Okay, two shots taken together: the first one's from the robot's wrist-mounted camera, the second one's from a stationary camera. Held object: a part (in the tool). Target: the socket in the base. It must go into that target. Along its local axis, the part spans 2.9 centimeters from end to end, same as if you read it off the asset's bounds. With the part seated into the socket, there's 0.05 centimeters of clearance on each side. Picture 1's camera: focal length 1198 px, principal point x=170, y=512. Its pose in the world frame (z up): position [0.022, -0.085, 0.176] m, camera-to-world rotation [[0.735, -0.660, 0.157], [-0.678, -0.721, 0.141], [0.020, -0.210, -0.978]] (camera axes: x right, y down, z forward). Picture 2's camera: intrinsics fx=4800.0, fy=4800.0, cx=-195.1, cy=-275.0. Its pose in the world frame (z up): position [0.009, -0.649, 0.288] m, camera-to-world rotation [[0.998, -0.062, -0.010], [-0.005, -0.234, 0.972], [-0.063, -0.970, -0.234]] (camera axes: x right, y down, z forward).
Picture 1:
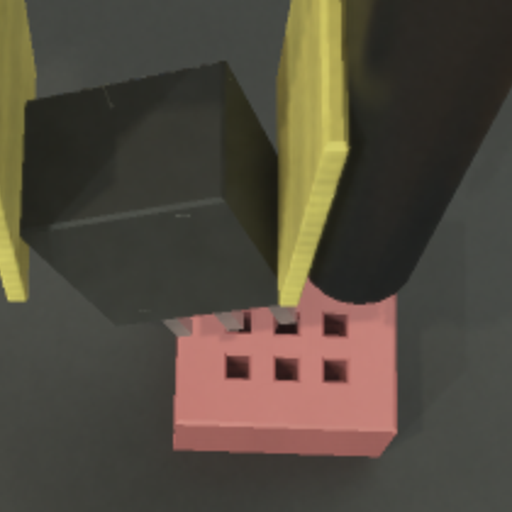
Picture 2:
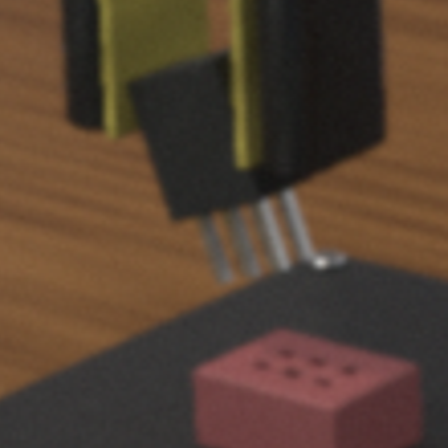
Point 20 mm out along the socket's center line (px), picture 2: x=300, y=220
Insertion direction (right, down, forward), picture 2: [0.06, 0.97, 0.23]
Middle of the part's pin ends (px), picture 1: x=236, y=297
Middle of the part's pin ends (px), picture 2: x=265, y=270
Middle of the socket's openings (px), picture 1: x=287, y=344
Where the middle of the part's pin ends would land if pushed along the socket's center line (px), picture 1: x=227, y=340
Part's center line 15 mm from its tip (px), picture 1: x=182, y=229
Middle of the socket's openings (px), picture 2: x=306, y=366
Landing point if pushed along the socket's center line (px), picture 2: x=269, y=356
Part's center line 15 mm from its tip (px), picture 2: x=229, y=161

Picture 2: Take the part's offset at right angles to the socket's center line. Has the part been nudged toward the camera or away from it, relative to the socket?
Away from it

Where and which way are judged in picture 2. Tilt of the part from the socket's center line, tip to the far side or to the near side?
Near side

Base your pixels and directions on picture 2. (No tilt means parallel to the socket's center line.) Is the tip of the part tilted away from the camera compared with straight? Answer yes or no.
no
